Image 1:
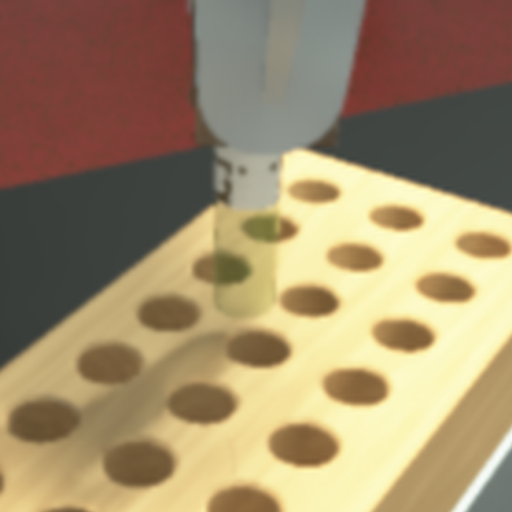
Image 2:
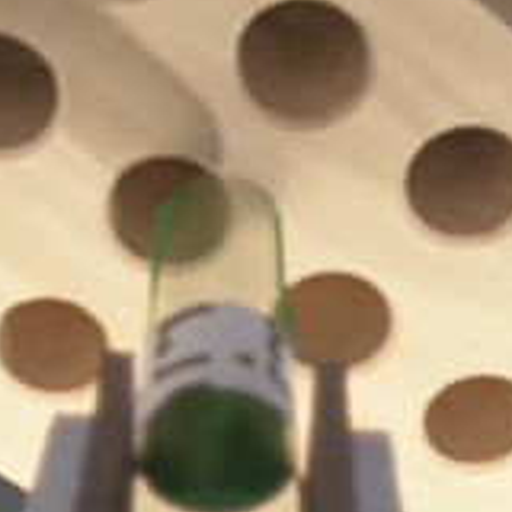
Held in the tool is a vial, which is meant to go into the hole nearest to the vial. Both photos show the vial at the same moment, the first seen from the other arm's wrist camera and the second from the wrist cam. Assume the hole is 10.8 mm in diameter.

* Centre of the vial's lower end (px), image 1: (244, 304)
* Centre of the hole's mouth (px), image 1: (258, 346)
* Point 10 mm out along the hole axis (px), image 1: (263, 295)
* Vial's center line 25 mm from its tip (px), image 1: (249, 165)
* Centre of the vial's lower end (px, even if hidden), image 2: (218, 226)
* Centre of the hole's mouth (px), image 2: (168, 215)
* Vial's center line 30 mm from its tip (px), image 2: (216, 454)
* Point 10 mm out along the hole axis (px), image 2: (159, 278)
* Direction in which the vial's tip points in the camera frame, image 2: [0.00, -0.43, 0.90]
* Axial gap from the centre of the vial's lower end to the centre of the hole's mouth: 0.5 cm
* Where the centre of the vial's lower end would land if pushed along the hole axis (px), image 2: (220, 193)
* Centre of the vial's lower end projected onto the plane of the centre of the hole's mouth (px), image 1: (241, 331)
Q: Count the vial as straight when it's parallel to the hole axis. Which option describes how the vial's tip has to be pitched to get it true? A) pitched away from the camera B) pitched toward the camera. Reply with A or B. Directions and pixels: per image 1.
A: A
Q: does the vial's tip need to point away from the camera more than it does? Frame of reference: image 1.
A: yes
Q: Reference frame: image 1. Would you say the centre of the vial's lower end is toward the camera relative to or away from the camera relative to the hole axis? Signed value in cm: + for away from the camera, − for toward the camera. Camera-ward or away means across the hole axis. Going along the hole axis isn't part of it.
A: 0.4
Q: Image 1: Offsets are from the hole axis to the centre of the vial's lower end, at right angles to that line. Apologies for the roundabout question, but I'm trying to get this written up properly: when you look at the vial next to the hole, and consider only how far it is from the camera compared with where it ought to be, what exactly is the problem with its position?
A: It's too far from the camera
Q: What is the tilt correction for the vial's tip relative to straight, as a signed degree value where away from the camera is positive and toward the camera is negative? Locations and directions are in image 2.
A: -2°
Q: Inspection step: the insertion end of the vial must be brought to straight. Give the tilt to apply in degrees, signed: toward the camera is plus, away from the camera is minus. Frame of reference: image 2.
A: 2°
